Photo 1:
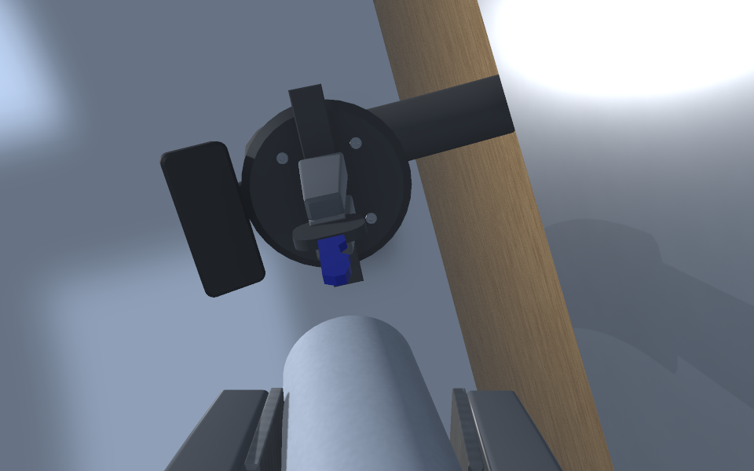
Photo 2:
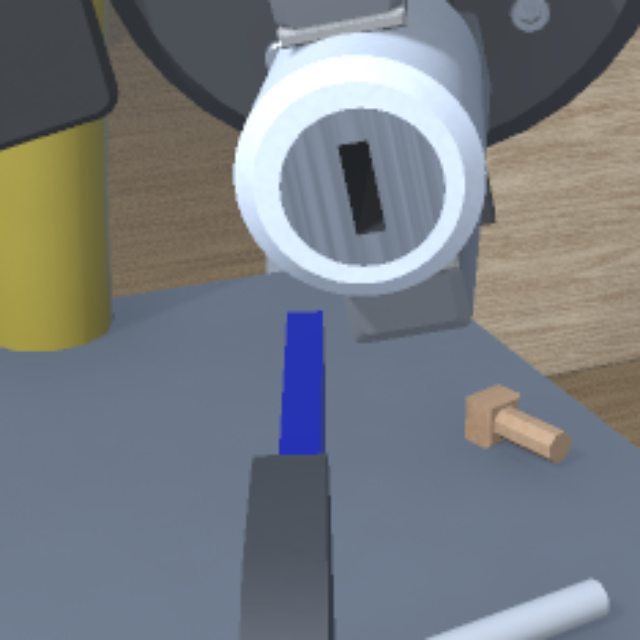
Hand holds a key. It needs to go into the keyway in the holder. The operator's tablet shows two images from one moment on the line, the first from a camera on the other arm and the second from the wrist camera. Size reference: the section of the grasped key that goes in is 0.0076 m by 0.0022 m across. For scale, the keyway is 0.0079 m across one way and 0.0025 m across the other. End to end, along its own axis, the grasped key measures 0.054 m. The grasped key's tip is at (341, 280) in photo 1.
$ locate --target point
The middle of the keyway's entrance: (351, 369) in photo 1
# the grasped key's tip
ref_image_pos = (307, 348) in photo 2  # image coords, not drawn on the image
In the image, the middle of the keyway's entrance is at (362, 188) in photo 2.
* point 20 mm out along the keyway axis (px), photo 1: (339, 311)
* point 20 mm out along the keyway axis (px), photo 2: (346, 271)
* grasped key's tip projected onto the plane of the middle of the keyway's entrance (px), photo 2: (338, 208)
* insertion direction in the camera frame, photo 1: [0.16, 0.32, -0.93]

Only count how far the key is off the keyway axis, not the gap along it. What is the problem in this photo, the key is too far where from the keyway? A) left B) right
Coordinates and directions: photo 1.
B

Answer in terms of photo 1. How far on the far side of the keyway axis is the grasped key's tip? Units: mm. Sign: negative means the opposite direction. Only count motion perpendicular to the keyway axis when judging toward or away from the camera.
-2

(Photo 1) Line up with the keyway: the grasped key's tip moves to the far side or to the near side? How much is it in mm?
2 mm to the far side

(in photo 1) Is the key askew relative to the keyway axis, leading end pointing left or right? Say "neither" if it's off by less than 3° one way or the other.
neither
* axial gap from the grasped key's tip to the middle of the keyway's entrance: 30 mm

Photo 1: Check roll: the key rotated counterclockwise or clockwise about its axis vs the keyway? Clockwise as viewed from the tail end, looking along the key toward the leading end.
clockwise

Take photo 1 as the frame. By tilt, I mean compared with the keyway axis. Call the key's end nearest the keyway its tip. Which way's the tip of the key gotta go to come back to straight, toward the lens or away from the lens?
Away

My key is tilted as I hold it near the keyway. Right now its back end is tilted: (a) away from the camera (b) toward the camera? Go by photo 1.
a
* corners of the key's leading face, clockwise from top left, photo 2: (289, 333), (323, 332), (324, 364), (290, 365)
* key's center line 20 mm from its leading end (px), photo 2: (303, 489)
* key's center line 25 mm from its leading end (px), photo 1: (333, 248)
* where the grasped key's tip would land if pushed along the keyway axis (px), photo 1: (359, 356)
